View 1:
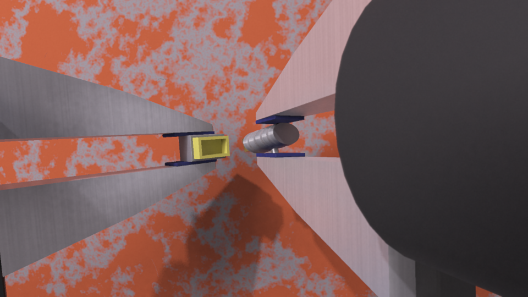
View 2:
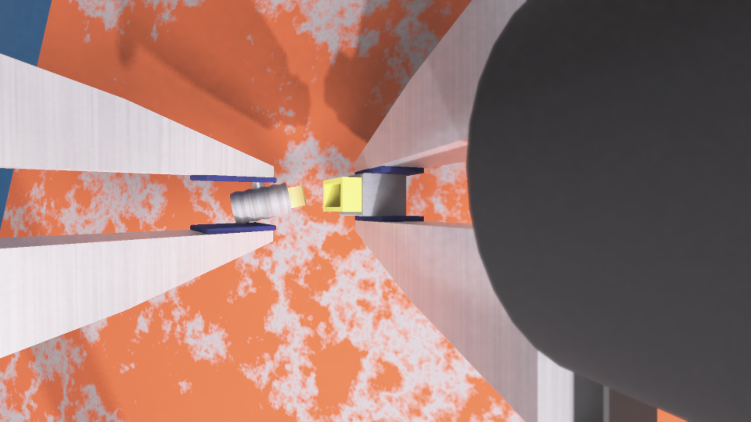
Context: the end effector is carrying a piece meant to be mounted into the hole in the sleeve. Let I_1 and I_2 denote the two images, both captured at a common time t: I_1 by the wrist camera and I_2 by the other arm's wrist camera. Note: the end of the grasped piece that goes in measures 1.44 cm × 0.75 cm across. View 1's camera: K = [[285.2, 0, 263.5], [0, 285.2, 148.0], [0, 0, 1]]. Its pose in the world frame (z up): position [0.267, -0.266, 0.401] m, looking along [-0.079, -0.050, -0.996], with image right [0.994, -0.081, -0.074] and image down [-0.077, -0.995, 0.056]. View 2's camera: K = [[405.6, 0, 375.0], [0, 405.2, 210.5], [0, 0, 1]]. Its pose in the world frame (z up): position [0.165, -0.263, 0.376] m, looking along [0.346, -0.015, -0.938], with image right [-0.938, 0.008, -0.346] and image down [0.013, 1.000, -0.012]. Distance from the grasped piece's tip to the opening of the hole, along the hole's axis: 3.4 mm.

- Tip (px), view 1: (251, 144)
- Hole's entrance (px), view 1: (214, 146)
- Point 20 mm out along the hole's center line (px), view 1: (233, 146)
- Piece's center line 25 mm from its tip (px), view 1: (285, 133)
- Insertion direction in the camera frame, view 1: [-0.61, 0.01, 0.79]
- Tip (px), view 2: (303, 195)
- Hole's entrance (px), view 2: (332, 195)
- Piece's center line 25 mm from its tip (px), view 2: (237, 208)
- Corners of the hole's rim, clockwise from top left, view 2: (324, 184), (340, 181), (340, 206), (324, 207)
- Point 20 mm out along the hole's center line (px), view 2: (274, 194)
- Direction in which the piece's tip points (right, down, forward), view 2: [0.95, -0.20, 0.25]
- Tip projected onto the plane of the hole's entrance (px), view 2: (311, 195)
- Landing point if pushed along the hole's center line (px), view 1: (248, 145)
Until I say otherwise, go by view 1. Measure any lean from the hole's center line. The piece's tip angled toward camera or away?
toward
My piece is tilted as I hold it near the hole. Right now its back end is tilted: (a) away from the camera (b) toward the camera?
a
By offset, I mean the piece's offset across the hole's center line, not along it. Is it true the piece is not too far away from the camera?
No
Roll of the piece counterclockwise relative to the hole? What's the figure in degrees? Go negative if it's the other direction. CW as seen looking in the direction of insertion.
1
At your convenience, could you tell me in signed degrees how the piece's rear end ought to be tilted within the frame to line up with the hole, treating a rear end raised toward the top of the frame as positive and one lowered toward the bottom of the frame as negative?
-12°
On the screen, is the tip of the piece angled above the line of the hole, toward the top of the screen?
No
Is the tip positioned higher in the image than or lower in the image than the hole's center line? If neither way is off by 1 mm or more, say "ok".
ok
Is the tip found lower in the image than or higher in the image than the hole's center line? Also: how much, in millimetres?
Higher, 0.4 mm
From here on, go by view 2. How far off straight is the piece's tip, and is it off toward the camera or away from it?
12°, toward the camera
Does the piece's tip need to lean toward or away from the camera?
It needs to lean away from the camera.
